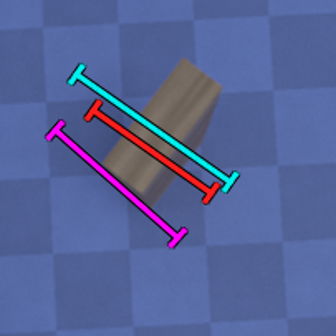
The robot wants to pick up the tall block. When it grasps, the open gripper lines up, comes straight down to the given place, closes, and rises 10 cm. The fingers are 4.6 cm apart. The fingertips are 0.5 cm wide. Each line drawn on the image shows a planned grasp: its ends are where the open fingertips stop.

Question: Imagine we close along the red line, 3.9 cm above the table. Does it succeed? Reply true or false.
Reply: true
